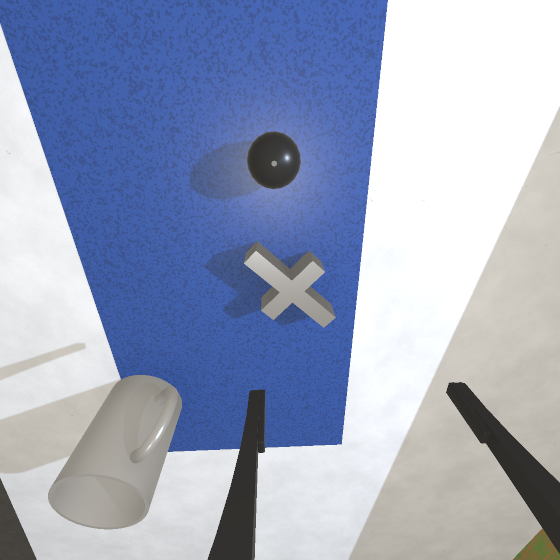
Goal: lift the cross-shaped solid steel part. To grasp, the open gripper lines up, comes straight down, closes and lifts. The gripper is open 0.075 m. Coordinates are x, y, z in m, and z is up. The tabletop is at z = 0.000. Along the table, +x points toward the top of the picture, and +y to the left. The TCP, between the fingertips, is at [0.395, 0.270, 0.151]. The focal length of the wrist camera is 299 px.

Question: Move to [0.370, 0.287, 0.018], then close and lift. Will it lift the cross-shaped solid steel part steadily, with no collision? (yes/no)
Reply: yes
